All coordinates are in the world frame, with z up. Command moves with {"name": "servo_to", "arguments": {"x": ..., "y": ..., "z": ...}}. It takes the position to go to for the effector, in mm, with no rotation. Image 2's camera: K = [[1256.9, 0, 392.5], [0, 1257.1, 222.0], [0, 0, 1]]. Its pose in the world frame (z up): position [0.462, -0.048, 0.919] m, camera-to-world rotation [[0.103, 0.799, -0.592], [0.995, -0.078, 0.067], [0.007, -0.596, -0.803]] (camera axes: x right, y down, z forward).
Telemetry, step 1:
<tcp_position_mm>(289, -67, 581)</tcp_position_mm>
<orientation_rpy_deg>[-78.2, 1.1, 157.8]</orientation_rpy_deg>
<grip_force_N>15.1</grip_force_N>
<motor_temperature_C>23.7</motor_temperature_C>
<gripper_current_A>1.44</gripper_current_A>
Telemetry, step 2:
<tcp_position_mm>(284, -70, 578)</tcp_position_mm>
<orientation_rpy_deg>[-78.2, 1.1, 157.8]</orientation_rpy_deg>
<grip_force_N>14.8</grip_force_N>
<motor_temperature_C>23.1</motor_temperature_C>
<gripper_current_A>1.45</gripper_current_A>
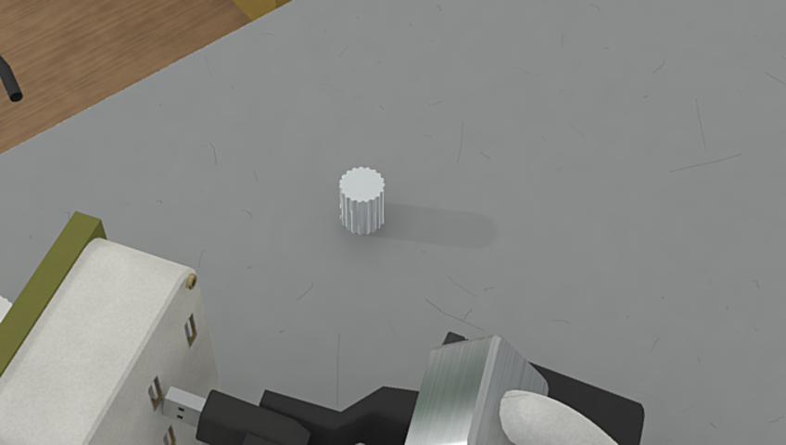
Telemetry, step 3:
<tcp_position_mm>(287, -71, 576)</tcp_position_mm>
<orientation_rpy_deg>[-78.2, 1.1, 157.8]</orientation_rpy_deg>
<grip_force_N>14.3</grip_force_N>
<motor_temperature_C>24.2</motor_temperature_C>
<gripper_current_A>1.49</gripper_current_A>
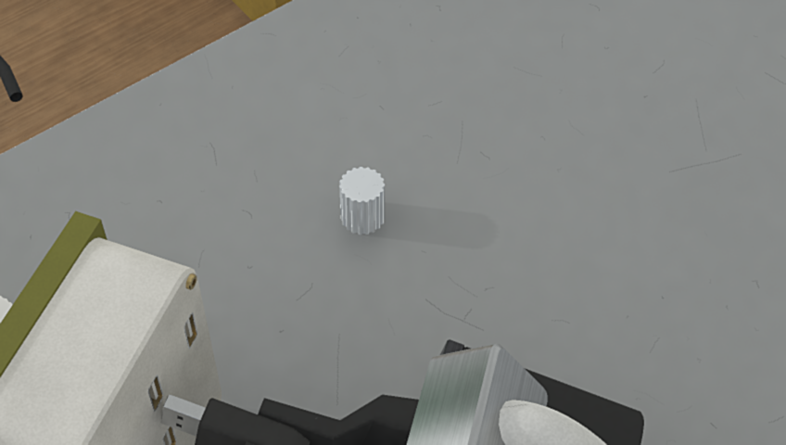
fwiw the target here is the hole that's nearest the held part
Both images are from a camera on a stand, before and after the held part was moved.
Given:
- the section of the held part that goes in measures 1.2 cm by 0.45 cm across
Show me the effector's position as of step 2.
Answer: (284, -70, 578)
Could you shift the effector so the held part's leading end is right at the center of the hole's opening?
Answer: {"name": "servo_to", "arguments": {"x": 286, "y": -73, "z": 583}}
